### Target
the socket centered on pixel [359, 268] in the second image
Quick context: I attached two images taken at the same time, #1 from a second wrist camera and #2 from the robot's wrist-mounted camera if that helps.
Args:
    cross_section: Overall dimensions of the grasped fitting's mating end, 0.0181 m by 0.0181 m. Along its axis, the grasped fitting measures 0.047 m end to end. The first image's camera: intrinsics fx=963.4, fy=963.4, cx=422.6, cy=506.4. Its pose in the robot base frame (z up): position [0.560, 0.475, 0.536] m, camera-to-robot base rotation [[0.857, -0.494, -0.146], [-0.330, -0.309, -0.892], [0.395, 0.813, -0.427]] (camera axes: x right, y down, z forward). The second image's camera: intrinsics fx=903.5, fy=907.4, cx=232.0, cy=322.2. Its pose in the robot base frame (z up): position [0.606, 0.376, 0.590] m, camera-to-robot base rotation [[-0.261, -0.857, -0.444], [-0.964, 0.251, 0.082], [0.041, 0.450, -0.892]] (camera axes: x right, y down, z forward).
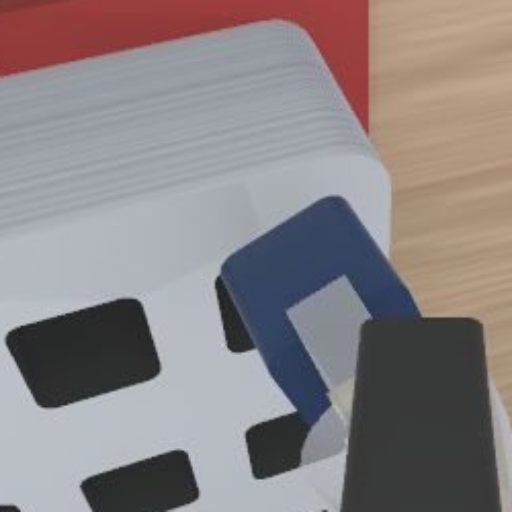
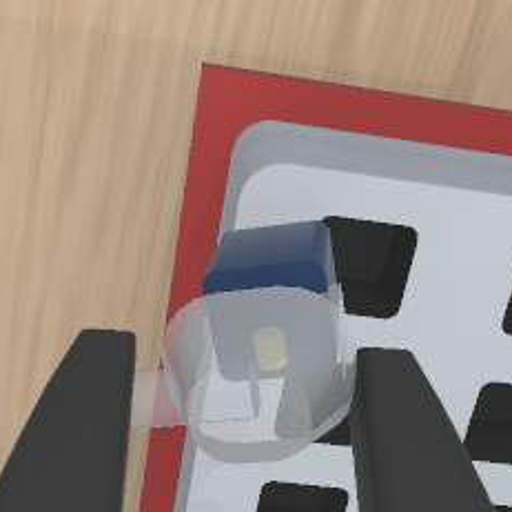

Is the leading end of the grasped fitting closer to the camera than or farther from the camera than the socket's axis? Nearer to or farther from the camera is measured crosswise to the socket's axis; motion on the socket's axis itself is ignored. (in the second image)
closer

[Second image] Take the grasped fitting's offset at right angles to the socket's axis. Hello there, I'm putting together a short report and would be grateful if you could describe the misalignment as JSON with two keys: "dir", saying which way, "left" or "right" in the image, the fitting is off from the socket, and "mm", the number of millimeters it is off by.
{"dir": "left", "mm": 13.1}

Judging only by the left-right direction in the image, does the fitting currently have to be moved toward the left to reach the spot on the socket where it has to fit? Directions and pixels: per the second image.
No

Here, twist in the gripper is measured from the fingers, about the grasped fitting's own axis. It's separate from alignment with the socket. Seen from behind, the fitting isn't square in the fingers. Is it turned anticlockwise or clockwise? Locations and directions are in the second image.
anticlockwise

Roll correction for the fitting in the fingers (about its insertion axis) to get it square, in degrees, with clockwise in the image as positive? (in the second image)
15°

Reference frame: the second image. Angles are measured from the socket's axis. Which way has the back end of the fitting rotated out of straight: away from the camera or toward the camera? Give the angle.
Toward the camera, 5°

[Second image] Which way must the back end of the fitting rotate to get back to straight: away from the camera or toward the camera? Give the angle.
Away from the camera, 5°

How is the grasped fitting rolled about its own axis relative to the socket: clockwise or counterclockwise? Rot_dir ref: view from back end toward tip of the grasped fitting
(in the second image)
counterclockwise

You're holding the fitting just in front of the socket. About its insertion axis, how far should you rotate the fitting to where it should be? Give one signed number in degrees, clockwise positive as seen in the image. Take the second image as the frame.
+19°
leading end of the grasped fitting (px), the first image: (305, 274)
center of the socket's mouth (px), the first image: (281, 300)
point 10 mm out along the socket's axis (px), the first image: (304, 350)
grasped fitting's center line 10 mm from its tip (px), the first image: (333, 321)
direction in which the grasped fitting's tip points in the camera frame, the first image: [-0.41, -0.71, 0.57]
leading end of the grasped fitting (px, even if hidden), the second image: (281, 275)
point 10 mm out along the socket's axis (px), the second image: (369, 292)
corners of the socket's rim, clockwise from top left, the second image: (319, 213), (421, 227), (396, 320), (299, 308)
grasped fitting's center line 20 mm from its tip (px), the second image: (269, 325)
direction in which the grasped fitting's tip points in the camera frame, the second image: [0.13, -0.41, 0.90]
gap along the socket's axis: 10.1 mm
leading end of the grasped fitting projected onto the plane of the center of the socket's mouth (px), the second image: (276, 252)
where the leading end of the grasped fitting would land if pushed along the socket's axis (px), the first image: (279, 220)

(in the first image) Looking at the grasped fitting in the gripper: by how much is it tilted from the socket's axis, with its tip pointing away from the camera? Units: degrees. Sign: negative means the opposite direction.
10

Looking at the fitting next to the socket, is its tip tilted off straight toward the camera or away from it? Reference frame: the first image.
Its tip is tilted off away from the camera.
